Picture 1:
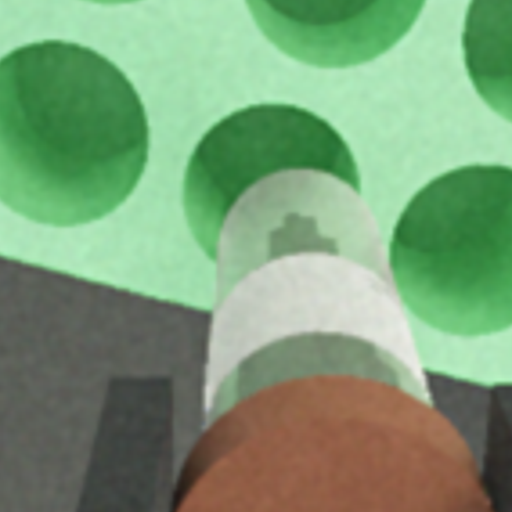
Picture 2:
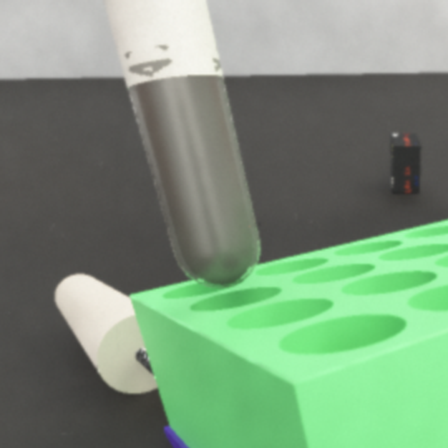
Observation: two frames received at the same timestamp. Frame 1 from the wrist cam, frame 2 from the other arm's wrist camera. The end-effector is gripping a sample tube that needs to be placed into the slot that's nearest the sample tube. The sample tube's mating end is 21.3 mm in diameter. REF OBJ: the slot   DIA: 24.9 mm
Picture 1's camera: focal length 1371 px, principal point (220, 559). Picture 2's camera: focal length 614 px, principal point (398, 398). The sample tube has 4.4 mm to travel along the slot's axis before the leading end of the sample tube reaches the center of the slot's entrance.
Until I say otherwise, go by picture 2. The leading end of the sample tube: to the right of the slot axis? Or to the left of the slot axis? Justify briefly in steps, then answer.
Leading end at (227, 286), slot at (236, 298)
Gap along the axis ≈ 4.4 mm
Pushed straight in, it lands at (231, 302)
Its miss has a component of 5.6 px to the left
Scale that way ≈ 3.85 px/mm
Offset = 5.6 / 3.85 = 1.5 mm
Answer: left

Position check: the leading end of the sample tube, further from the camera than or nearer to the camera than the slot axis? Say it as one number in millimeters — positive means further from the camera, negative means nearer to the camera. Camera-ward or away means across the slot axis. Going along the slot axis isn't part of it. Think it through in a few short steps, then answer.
Picture 2: leading end at (227, 286), slot at (236, 298)
Picture 1: leading end at (297, 232), slot at (271, 195)
Let g be the gap along the axis, d the offset away from picture 2's camera, and s the offset to the right in picture 2
s ≈ -1.5 mm
In picture 2 it looks 3.4 mm out along the axis: 0.98 g + 0.18 d = 3.4
In picture 1 it looks 3.3 mm across the axis (right is positive): -0.81 d + 0.58 s = 3.3
Solving: g = 4.4 mm, d = -5.1 mm
Answer: -5.1

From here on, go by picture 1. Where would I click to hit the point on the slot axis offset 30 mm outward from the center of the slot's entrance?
(274, 257)

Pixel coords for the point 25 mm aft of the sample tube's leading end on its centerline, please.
(302, 287)

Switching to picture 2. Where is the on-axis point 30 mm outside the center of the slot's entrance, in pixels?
(207, 182)

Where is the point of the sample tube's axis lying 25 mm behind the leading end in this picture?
(202, 185)

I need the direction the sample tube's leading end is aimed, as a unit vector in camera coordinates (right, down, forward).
[0.15, 0.92, 0.37]

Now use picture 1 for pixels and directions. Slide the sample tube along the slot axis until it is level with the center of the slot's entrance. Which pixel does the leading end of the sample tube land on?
(296, 223)
